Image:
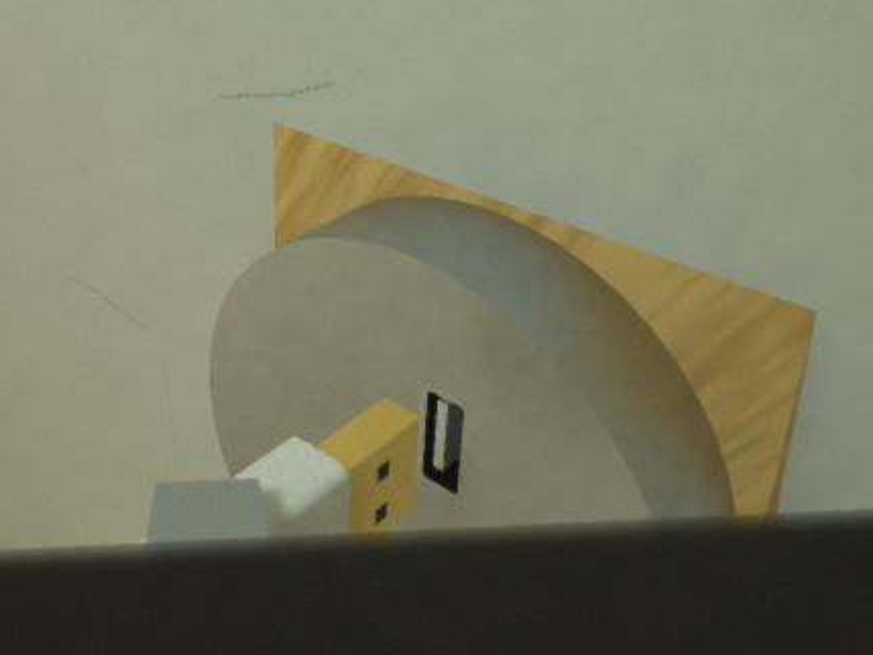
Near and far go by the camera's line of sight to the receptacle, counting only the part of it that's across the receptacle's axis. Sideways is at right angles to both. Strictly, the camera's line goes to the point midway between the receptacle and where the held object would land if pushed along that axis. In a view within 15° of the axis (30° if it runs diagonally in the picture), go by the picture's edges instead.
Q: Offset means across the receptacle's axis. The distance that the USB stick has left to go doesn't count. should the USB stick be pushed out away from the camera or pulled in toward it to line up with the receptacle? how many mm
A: pushed out away from the camera, 9.4 mm
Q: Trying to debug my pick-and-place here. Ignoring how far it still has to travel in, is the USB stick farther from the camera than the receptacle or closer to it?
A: Closer
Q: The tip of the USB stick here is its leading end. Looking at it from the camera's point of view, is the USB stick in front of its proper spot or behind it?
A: front
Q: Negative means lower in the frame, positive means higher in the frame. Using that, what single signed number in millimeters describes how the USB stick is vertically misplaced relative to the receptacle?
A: +1.9 mm
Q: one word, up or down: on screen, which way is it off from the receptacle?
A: up
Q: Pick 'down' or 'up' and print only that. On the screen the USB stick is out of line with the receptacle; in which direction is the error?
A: up
